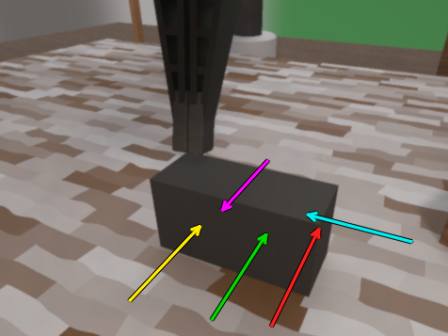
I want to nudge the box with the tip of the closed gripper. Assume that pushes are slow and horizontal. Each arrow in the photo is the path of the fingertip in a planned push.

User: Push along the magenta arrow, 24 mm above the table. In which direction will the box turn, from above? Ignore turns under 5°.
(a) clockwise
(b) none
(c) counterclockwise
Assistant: c
